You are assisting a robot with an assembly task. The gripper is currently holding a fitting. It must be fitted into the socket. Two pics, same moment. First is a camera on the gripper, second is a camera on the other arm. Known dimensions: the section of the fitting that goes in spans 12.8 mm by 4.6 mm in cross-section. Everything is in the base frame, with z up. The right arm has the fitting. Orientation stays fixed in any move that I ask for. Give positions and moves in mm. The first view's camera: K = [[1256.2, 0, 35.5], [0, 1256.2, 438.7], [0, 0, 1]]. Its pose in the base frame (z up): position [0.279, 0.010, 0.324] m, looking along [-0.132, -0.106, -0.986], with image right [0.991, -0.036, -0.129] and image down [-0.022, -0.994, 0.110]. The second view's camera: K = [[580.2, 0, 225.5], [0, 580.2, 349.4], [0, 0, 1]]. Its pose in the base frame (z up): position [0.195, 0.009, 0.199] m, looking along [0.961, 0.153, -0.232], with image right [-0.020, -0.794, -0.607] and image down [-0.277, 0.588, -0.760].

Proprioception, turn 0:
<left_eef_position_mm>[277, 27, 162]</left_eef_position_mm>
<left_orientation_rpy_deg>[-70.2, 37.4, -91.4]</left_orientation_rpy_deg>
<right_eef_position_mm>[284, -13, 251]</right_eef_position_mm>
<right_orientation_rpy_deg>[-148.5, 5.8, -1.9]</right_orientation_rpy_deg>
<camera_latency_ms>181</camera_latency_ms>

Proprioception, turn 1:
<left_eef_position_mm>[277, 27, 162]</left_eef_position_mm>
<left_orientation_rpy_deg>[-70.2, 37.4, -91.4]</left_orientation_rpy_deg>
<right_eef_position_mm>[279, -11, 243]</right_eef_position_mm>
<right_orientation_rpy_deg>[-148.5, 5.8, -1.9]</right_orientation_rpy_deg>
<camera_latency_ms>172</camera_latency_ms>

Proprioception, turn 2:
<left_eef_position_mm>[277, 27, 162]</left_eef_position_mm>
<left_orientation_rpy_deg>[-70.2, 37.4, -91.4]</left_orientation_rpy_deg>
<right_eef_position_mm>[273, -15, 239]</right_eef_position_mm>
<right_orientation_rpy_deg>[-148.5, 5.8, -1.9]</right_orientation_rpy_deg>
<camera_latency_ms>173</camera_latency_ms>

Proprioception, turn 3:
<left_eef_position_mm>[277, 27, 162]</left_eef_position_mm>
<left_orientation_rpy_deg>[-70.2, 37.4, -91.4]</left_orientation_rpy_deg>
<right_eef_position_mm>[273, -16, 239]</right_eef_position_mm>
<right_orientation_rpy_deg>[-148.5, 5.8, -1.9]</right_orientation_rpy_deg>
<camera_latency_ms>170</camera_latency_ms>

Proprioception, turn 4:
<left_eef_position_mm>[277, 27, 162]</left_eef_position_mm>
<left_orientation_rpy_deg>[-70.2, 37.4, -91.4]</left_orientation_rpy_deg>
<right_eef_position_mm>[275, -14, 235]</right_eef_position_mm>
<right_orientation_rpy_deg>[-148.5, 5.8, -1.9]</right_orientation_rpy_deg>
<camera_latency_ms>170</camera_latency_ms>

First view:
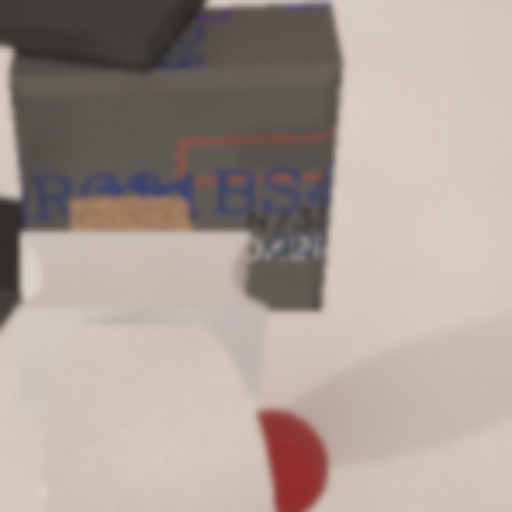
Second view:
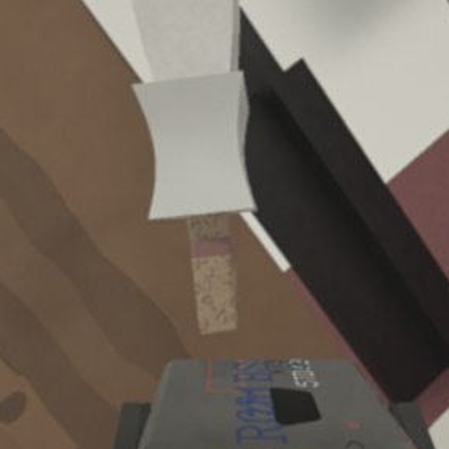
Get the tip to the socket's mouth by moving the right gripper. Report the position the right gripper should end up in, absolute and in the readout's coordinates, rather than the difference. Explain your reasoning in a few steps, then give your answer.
Now at [275, -14, 235]
Move by [0, -1, -15]
x: 275 + 0 = 275
y: -14 - 1 = -15
z: 235 - 15 = 220
Answer: [275, -15, 220]
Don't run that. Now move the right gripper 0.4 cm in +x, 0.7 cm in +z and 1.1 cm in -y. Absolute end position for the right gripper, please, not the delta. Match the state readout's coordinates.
[279, -25, 242]
